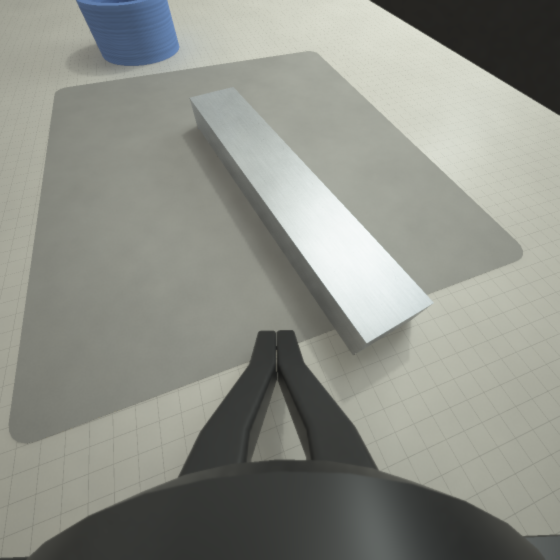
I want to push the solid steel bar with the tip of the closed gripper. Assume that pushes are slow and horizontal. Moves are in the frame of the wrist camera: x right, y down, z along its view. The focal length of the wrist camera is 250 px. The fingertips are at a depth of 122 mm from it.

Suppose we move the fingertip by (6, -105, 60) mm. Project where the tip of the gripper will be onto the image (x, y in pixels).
(285, 175)

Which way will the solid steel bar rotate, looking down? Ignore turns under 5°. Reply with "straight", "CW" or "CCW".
CCW

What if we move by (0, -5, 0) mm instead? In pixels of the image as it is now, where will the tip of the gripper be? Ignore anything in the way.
(276, 330)

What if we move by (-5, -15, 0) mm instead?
(266, 308)
